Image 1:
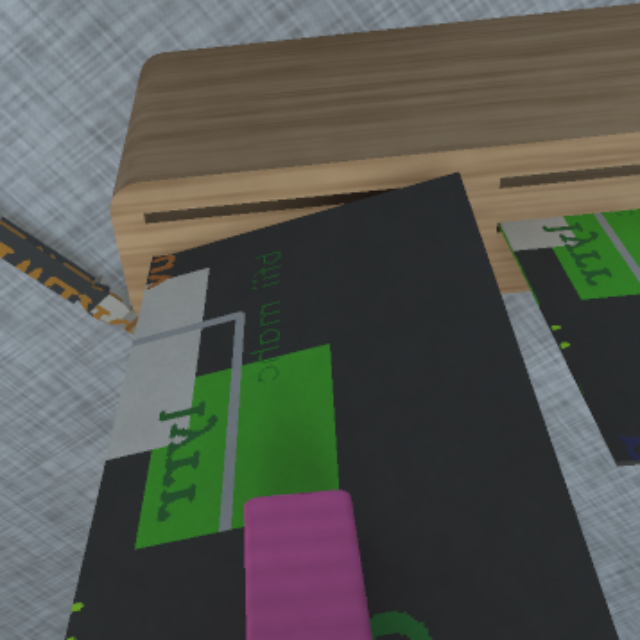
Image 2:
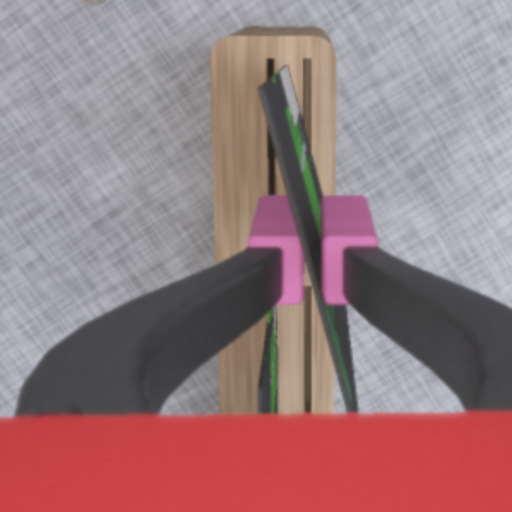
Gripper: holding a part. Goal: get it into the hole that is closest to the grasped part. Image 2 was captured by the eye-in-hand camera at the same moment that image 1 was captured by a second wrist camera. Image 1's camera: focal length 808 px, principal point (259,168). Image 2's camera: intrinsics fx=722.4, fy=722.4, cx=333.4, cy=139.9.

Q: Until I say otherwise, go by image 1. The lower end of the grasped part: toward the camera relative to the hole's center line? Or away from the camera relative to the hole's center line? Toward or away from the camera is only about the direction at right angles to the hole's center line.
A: Toward
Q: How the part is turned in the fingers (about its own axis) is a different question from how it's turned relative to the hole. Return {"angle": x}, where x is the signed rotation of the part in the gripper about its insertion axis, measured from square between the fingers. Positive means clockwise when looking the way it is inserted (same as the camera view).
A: {"angle": -15}
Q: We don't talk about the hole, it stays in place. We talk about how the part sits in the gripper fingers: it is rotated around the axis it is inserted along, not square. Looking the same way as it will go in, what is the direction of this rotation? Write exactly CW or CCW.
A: CCW
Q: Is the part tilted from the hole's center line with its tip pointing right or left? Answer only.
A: Right
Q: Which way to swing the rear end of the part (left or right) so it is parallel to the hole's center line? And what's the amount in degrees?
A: Right, 4°
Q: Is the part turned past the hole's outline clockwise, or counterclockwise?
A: counterclockwise
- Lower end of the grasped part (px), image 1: (299,218)
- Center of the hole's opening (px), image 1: (300,203)
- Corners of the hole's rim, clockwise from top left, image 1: (144,213), (457,182), (456,192), (146,223)
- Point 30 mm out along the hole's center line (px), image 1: (316,318)
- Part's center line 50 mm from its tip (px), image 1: (305,472)
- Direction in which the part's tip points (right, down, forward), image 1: [0.03, -0.52, 0.85]
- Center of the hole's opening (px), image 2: (307,162)
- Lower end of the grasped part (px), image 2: (313,167)
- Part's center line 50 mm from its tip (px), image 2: (313,213)
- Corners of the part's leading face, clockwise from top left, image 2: (286,70), (289,69), (340,259), (337,260)
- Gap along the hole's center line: 7.1 mm
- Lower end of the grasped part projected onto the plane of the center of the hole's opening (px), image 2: (313,160)
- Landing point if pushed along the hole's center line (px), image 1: (296,195)
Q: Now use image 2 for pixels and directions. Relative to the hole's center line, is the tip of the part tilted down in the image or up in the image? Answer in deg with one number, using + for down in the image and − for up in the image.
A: 4
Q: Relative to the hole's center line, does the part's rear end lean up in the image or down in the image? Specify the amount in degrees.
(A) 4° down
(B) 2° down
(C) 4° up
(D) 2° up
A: C
